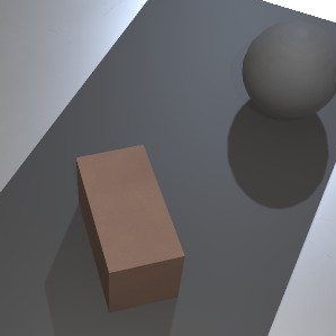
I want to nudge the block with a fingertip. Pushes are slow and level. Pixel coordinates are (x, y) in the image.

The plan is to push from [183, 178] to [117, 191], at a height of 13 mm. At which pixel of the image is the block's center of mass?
[126, 226]

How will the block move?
It slides, and turns counterclockwise by about 35° (seen from above).
